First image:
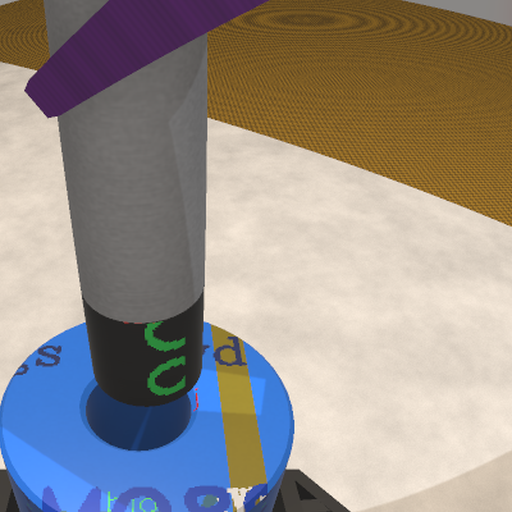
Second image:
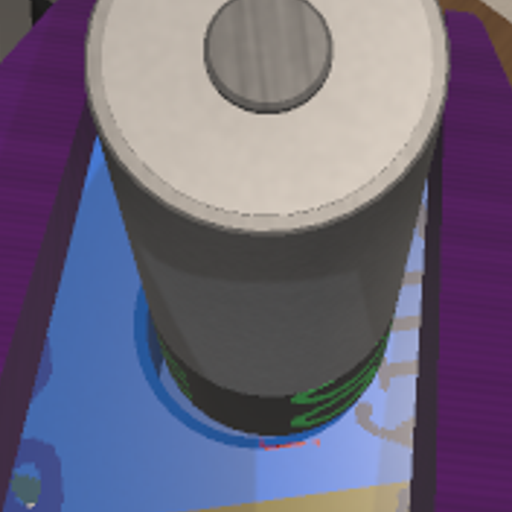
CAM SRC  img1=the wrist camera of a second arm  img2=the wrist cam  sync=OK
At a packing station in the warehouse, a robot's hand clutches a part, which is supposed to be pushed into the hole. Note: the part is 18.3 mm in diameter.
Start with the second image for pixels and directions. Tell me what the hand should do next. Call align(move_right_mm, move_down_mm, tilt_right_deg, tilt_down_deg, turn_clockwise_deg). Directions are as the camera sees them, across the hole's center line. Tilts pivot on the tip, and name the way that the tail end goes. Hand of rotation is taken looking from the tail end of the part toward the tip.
align(-1.0, -1.5, 2, 2, 0)
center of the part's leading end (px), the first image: (147, 365)
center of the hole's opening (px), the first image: (138, 404)
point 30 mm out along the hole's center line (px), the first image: (137, 269)
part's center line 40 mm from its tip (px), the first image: (134, 149)
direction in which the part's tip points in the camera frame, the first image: [0.04, 0.78, 0.62]
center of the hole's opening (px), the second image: (260, 321)
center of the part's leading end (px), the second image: (274, 321)
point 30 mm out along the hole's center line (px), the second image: (267, 251)
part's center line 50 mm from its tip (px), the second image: (270, 141)
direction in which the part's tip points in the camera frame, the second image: [-0.10, 0.31, 0.95]
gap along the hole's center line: 9.2 mm
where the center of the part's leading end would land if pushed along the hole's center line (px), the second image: (272, 339)
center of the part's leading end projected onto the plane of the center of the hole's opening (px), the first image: (147, 401)
